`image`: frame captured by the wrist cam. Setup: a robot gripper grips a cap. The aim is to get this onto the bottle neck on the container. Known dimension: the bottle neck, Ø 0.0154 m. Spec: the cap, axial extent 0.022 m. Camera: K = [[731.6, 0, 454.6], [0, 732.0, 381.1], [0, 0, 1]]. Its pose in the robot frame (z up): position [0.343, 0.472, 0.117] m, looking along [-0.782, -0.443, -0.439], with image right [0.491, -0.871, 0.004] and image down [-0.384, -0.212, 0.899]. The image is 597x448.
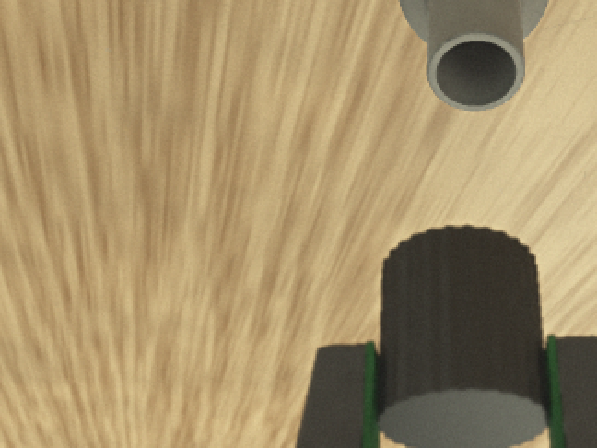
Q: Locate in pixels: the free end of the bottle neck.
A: (476, 74)
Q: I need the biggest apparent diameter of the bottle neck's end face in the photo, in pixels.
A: 98
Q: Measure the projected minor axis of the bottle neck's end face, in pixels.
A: 80
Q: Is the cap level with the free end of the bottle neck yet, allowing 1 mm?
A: no
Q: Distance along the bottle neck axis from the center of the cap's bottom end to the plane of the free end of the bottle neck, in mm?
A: 36.8 mm
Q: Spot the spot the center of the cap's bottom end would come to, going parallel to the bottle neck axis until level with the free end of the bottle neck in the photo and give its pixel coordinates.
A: (458, 76)
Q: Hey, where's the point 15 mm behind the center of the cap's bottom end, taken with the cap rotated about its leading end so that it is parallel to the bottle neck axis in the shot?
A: (460, 372)
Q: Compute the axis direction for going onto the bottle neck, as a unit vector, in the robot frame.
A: [0.00, 0.00, -1.00]
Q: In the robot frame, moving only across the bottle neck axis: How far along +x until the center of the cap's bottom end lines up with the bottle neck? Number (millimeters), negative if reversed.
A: 1.7
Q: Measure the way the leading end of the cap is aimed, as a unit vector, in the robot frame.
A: [0.00, 0.02, -1.00]
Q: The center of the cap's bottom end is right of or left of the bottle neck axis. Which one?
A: left
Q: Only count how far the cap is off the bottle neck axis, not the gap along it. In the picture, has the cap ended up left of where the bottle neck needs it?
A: Yes
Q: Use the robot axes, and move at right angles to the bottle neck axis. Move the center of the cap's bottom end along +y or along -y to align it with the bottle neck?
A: -y
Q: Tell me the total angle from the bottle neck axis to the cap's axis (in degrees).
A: 1
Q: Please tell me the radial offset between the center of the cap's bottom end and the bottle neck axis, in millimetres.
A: 2.8
